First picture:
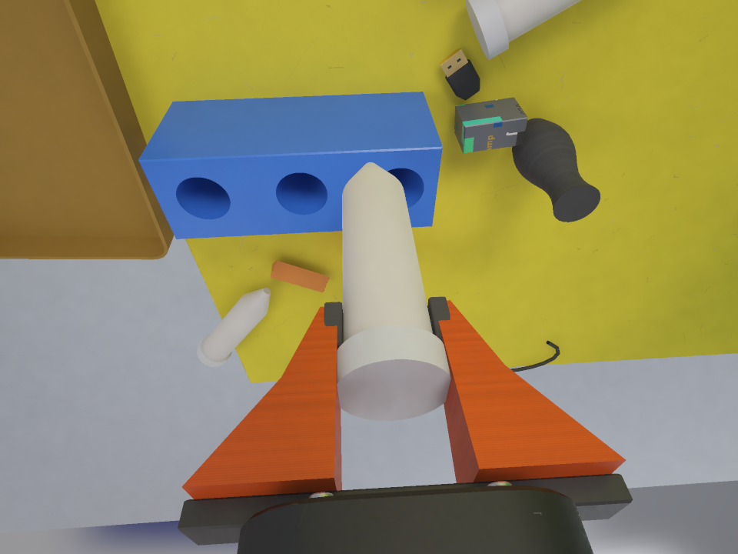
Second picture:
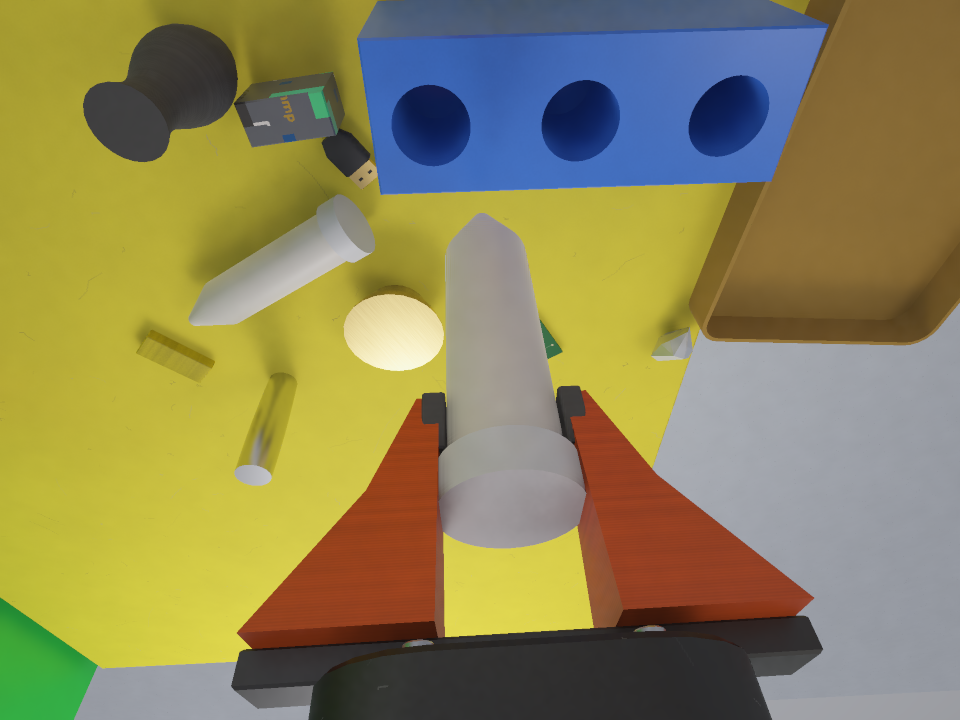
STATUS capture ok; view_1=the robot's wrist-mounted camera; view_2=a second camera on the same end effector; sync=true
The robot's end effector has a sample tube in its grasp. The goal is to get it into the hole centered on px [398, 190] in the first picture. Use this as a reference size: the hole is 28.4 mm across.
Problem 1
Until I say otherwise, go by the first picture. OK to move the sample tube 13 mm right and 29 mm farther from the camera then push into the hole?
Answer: No. Swing the sample tube's tail end 2 degrees farther from the camera, pivoting on its tip. Then make that move, and guide it straight in.

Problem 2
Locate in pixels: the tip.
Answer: (370, 168)

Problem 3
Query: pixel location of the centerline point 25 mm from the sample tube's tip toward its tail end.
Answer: (373, 198)

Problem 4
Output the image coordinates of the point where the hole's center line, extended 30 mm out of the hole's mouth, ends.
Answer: (405, 224)

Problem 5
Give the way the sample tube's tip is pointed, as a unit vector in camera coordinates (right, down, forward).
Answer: [-0.05, -0.71, 0.71]

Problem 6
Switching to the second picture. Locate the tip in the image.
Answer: (481, 221)

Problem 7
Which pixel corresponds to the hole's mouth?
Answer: (431, 127)

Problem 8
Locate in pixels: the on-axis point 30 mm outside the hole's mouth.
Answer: (428, 161)

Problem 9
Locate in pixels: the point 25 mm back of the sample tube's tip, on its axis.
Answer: (485, 260)

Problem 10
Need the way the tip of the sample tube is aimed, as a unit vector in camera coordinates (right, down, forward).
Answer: [-0.05, -0.71, 0.71]

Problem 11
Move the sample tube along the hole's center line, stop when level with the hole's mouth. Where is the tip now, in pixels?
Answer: (479, 196)

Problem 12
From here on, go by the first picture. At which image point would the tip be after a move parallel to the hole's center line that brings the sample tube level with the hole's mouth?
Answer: (367, 147)
